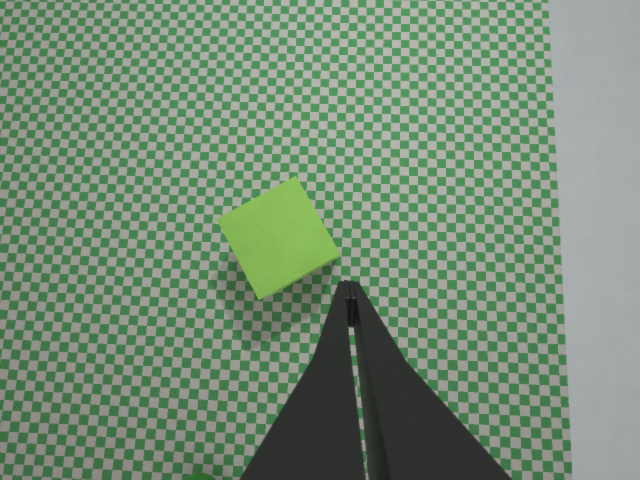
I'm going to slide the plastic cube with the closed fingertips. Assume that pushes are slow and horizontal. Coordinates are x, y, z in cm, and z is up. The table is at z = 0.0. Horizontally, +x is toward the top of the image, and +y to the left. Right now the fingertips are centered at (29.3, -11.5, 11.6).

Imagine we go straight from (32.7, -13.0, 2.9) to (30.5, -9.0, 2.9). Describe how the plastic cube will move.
It slides, and turns clockwise by about 40° (seen from above).
